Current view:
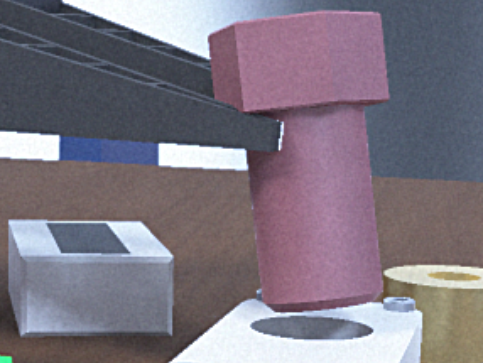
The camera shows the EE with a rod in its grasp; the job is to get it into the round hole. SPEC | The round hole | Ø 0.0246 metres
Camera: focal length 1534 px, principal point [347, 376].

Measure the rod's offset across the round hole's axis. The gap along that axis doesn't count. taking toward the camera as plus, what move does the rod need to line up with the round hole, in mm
+3 mm
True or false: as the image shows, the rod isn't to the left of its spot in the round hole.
True
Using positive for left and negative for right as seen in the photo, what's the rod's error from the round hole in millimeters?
-2 mm
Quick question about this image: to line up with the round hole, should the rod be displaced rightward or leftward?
It should be displaced leftward.
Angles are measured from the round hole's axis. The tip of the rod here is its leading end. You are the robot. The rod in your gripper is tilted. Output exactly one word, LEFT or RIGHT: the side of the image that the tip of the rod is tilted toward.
RIGHT
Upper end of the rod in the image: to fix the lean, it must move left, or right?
right
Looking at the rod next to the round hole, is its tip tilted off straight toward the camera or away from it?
Its tip is tilted off toward the camera.
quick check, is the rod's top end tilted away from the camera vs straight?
yes
